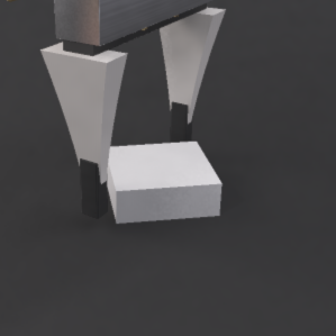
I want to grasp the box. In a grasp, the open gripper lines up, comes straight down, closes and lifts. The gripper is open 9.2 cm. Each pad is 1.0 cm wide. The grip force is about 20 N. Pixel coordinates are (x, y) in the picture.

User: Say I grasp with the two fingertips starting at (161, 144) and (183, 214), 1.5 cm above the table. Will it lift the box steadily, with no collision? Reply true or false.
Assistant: true
